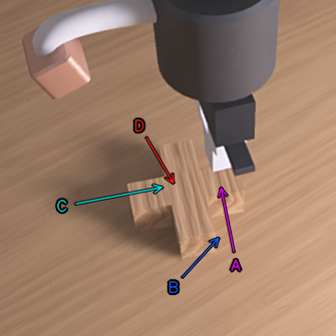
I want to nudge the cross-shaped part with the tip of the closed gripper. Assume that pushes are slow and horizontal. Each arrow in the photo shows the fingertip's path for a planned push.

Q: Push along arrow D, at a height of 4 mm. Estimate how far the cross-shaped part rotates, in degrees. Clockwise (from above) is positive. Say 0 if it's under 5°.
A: 0

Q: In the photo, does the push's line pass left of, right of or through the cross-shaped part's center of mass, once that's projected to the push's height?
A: Through it

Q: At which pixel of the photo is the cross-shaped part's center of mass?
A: [186, 197]

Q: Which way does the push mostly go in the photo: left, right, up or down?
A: down

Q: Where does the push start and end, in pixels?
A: From [146, 137] to [173, 182]
